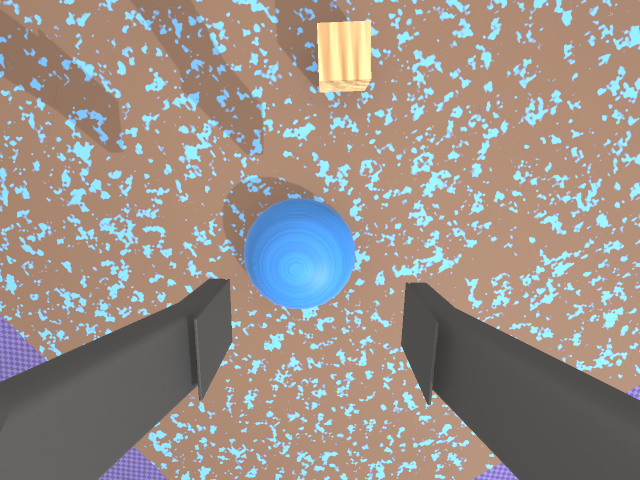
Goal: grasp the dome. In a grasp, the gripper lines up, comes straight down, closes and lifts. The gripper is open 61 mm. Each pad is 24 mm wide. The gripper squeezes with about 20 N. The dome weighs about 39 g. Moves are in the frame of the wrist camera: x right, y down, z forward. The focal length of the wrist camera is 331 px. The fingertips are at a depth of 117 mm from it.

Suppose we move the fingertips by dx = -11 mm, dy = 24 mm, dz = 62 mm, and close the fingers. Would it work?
No

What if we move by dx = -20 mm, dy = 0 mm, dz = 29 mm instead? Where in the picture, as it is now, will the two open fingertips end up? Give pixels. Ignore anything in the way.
(203, 296) and (341, 299)

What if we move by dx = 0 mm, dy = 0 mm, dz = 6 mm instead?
(235, 307) and (399, 310)
